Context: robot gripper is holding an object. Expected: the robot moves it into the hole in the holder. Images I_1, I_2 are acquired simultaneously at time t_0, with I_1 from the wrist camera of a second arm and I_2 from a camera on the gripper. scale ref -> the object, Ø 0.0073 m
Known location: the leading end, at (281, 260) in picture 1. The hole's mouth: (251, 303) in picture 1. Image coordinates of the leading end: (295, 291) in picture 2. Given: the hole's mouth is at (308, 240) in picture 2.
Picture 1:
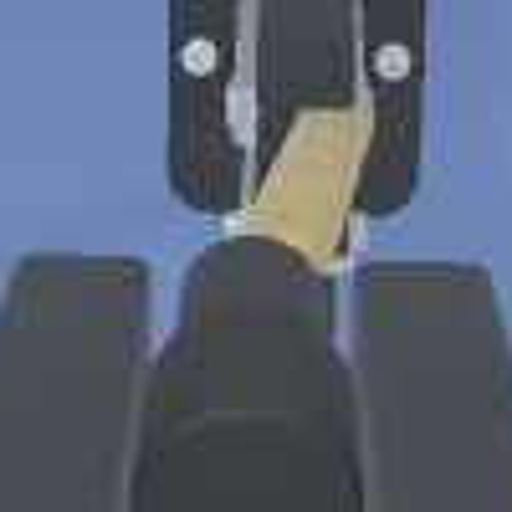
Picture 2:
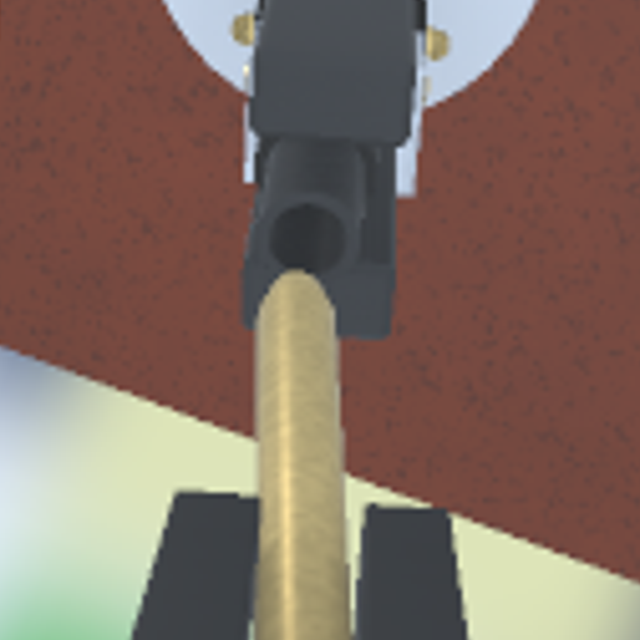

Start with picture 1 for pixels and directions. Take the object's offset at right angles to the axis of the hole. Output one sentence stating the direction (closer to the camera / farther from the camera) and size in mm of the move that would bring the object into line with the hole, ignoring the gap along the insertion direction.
Move it 0.7 mm farther from the camera.
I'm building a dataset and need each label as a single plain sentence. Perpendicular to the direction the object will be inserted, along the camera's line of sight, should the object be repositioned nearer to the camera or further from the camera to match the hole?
It should be repositioned further from the camera.
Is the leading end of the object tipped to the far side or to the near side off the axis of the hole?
Near side
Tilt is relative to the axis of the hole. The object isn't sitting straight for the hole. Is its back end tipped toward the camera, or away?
Away
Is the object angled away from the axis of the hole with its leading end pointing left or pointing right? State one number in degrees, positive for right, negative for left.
-7
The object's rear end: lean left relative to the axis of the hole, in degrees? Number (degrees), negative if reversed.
-7
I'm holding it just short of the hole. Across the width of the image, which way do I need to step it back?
To the left.
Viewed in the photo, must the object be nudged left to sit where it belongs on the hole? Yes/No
Yes
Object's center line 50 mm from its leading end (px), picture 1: (337, 118)
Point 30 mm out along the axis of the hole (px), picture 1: (254, 172)
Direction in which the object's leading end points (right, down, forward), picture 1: [-0.12, 0.19, -0.98]
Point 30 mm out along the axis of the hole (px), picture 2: (291, 398)
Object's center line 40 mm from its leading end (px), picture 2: (303, 589)
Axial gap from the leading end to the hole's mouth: 7.0 mm
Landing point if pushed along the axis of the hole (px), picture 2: (299, 259)
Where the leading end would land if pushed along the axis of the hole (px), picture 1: (281, 294)
